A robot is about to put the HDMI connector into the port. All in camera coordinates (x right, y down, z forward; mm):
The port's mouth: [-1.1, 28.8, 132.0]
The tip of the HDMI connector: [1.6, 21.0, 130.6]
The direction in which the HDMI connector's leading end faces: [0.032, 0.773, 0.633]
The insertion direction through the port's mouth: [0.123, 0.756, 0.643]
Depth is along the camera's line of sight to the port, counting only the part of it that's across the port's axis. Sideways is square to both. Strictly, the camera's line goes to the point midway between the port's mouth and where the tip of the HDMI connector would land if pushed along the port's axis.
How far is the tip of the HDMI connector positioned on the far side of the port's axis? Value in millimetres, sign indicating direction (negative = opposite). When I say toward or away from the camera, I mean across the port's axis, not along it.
3.4

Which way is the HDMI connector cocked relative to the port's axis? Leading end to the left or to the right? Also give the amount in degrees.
5° left

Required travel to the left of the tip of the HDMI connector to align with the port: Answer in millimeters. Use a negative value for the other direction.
4.1
